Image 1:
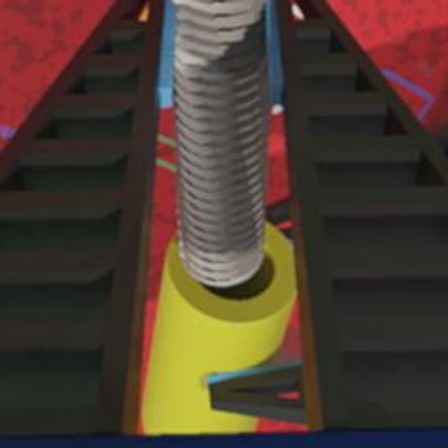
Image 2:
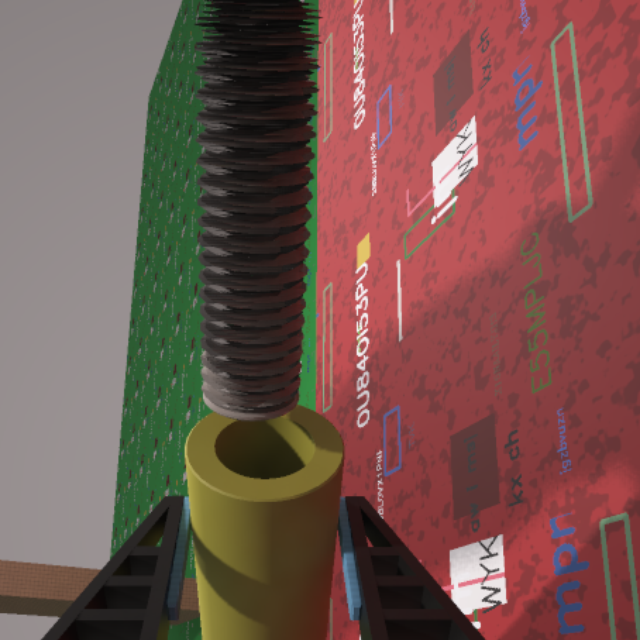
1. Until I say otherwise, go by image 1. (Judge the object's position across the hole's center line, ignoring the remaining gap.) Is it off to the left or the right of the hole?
left
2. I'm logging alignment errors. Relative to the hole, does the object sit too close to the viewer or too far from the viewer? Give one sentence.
It sits too close to the viewer.
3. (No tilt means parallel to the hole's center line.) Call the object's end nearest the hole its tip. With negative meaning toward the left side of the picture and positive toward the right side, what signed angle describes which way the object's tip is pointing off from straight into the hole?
+8°
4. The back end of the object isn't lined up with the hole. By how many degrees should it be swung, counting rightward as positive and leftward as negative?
+8°
